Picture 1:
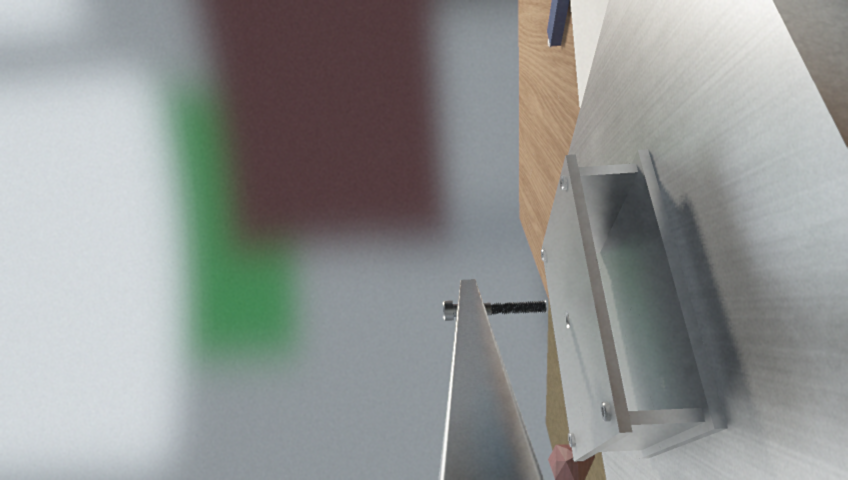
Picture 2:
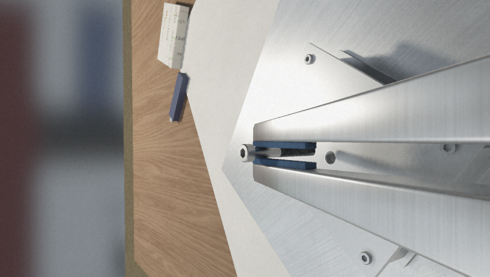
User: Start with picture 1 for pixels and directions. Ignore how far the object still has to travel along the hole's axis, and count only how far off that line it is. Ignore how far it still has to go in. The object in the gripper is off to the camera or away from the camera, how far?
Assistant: Away from the camera, 1.5 mm.

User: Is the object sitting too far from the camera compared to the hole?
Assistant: Yes

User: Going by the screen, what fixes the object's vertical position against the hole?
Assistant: Bring it lower

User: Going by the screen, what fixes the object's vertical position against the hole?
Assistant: Bring it lower
